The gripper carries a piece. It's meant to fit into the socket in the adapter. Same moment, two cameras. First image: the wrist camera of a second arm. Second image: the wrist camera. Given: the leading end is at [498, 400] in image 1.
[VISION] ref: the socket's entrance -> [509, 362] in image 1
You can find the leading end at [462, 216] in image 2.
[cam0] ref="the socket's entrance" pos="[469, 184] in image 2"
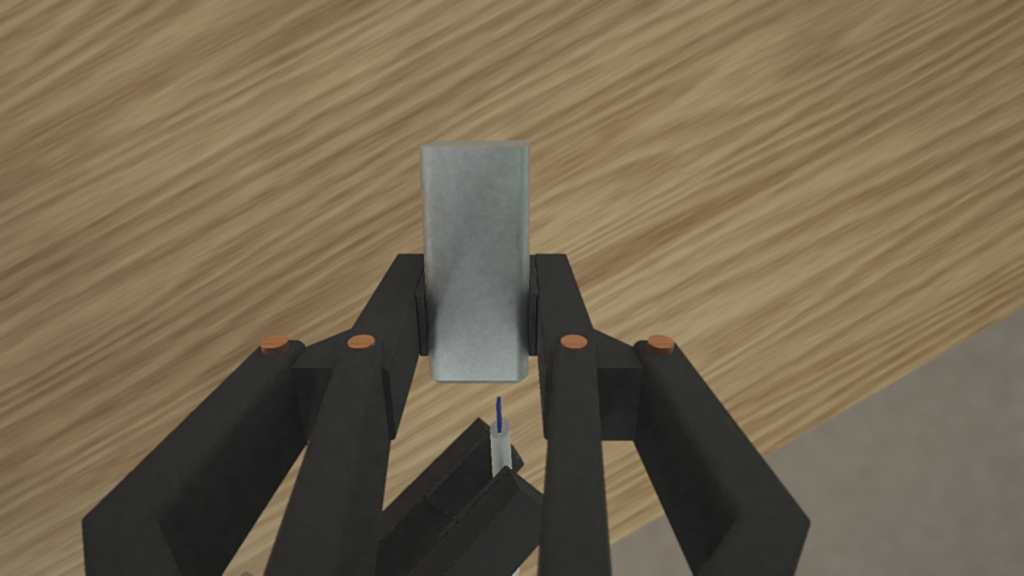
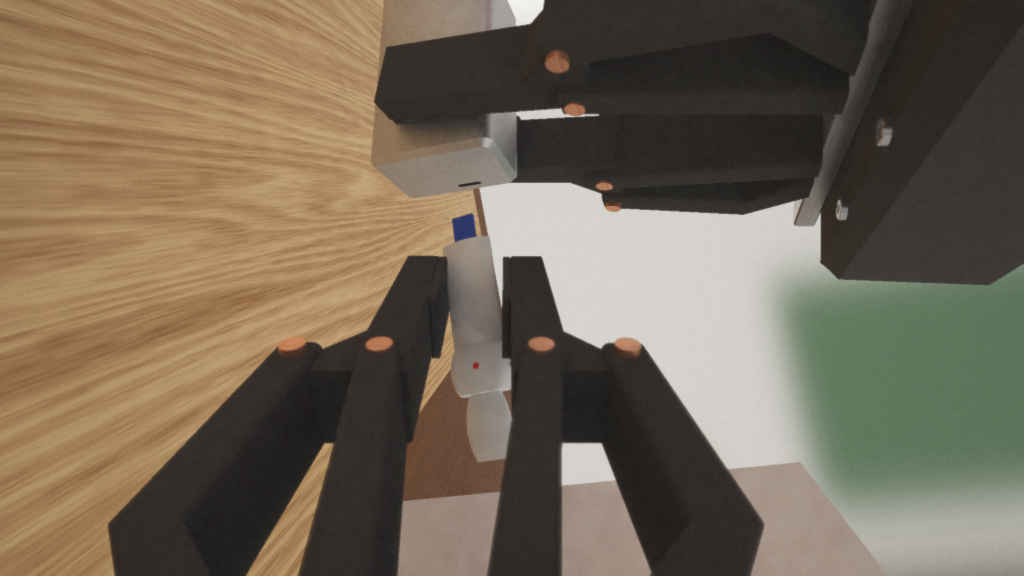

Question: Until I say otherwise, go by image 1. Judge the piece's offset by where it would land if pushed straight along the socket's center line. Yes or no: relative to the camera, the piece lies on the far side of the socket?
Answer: Yes

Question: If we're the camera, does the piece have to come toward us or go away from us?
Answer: toward us

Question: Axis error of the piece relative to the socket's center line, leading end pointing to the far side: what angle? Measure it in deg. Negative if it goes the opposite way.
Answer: 8

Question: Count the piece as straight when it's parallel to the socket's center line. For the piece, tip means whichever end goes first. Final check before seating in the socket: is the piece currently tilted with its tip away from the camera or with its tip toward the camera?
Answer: It is tilted with its tip 8° away from the camera.

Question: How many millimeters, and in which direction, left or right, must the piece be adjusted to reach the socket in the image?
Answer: 2.8 mm, right

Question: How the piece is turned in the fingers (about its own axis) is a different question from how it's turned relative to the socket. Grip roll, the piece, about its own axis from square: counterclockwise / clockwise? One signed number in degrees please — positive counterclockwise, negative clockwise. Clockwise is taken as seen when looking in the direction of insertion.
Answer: 21

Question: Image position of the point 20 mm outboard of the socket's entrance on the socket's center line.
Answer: [509, 433]

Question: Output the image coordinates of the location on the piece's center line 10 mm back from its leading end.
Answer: [500, 436]

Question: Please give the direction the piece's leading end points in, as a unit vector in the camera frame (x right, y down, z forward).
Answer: [-0.05, -0.99, -0.16]

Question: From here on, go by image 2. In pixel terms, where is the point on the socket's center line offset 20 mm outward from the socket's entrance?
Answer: [468, 252]

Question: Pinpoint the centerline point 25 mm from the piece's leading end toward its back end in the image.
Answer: [474, 307]

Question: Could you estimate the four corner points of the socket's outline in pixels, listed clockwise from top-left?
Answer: [457, 184], [479, 181], [481, 183], [460, 187]

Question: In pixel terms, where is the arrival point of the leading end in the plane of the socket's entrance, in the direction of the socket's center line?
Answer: [463, 179]

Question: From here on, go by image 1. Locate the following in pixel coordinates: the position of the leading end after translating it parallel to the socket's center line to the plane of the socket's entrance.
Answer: [498, 361]
